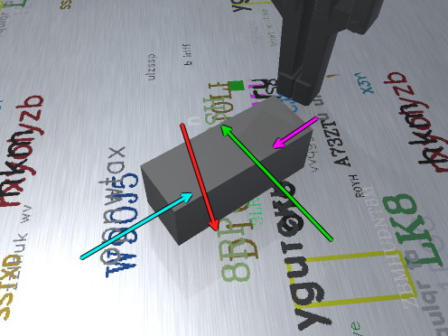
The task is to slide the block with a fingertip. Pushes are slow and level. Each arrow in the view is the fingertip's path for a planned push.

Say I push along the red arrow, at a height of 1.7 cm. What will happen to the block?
It slides, and turns counterclockwise by about 55° (seen from above).

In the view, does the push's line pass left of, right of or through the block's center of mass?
Left of it

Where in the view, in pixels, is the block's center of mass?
(228, 166)

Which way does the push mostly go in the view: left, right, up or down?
down
